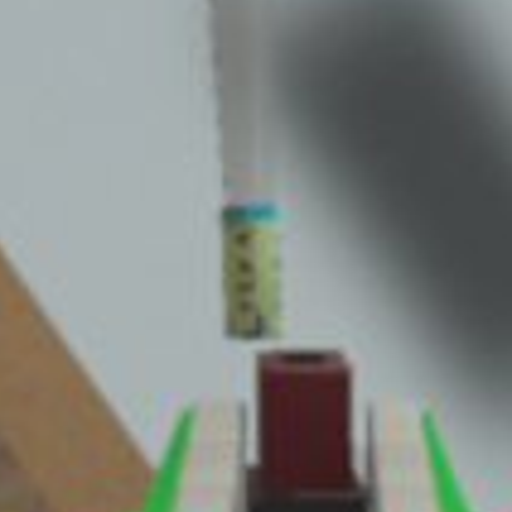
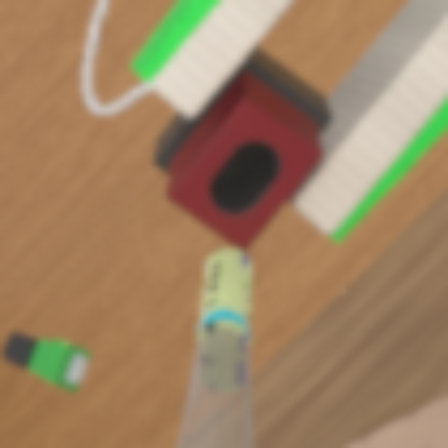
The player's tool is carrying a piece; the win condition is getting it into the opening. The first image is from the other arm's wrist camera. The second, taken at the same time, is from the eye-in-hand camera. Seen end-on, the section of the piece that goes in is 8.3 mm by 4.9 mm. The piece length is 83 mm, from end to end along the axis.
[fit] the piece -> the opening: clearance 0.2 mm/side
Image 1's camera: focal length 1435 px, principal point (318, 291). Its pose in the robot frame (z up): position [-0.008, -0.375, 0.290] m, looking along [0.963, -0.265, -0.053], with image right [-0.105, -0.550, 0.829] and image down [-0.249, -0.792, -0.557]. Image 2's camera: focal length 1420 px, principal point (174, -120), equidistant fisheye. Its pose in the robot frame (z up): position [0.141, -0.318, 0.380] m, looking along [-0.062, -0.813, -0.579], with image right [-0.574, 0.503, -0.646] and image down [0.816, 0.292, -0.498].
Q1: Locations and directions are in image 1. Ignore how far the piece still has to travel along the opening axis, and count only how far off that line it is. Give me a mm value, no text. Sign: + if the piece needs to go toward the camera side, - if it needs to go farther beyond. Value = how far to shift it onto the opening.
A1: 10
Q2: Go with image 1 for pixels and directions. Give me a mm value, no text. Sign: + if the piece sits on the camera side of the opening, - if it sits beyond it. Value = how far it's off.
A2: -10
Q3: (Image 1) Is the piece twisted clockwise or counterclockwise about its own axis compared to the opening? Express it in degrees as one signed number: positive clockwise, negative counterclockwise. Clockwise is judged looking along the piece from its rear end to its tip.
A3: -37
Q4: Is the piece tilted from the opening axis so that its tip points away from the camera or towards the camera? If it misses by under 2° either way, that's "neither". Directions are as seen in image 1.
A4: Towards
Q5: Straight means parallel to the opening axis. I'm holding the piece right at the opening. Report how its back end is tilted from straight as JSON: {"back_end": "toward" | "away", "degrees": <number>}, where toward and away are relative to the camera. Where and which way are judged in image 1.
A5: {"back_end": "away", "degrees": 6}
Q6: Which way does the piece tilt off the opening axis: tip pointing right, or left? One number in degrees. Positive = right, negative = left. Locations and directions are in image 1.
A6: 2
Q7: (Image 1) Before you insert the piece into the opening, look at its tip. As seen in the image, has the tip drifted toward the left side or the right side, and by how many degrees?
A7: The right side, 2 degrees
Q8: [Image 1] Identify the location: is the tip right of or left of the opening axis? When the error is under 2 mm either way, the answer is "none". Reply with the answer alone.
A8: Left
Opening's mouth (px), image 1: (303, 358)
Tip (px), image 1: (253, 338)
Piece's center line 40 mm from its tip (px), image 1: (240, 18)
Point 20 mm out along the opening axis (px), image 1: (302, 188)
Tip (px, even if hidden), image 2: (228, 281)
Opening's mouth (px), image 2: (244, 178)
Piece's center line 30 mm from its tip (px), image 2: (217, 430)
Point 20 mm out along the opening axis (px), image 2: (248, 239)
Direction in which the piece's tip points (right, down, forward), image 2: [0.07, -0.17, 0.98]
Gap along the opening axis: 1 mm
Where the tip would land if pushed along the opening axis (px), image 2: (228, 278)
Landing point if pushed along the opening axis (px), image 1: (253, 346)
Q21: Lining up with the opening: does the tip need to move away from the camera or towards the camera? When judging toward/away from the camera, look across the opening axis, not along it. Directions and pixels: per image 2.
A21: Towards
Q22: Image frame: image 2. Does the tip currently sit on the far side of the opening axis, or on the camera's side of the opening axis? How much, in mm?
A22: Far side, 11 mm
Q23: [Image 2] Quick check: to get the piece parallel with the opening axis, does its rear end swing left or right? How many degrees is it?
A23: Right, 2°
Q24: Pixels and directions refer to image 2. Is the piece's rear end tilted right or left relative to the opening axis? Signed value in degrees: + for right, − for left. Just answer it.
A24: -2
